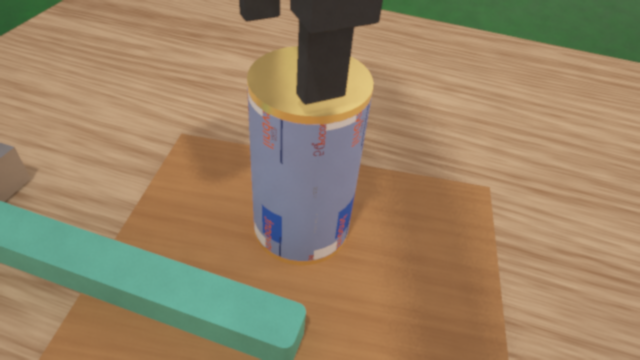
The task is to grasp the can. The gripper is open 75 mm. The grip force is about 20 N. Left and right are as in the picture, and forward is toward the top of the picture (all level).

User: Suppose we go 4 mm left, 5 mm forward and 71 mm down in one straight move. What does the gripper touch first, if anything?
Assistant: The can
